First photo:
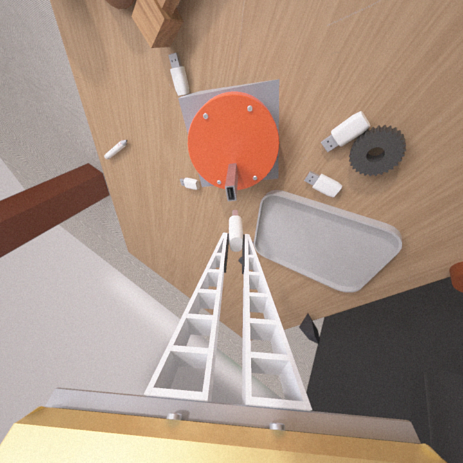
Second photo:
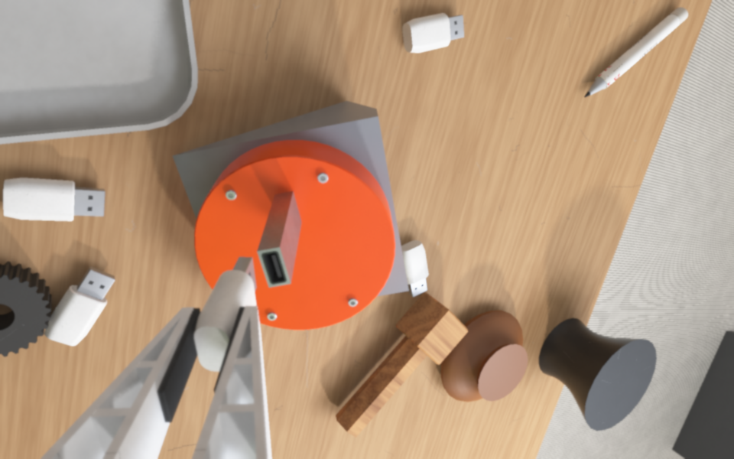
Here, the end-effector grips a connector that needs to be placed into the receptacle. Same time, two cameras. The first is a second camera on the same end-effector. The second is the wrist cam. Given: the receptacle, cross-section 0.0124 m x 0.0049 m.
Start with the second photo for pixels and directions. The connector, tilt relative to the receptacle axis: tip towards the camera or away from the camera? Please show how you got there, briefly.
If it were straight, the connector would be seen about 34° from end-on
It's seen about 36° from end-on
Its tail end leans 36 - 34 = 2° away from the camera, so its tip points towards the camera
Final answer: towards
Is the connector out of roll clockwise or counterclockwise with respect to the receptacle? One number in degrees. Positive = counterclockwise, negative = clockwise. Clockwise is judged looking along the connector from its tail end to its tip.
-10
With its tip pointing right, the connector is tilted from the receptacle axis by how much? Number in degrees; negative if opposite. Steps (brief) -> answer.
Tip at (247, 272)
30 mm back along its center line: (221, 331)
If it were straight, that would be at (228, 331)
The difference has a component of 7.1 px left
At about 3.76 px/mm, that's 7.1 / 3.76 = 1.9 mm
Its tail end leans asin(1.9 / 30) = 4° that way, so its tip points right
Final answer: +4
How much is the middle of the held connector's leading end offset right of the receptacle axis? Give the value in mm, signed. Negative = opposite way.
-8.2
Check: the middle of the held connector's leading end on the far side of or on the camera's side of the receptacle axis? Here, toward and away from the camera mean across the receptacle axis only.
camera's side
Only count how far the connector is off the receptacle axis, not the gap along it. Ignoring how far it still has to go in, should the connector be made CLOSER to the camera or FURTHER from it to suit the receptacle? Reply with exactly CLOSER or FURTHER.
FURTHER
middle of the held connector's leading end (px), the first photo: (234, 215)
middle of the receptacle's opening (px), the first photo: (230, 193)
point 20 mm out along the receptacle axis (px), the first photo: (229, 205)
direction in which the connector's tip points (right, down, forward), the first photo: [0.00, -0.65, 0.76]
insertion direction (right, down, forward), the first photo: [0.07, -0.65, 0.75]
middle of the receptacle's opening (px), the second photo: (274, 267)
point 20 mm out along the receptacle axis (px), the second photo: (266, 299)
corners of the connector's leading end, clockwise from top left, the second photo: (238, 256), (252, 256), (256, 287), (243, 287)
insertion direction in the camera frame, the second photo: [-0.04, -0.46, 0.89]
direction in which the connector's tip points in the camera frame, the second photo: [0.03, -0.47, 0.88]
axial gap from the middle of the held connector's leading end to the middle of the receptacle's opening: 19.4 mm
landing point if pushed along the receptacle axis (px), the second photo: (257, 243)
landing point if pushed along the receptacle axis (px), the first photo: (235, 203)
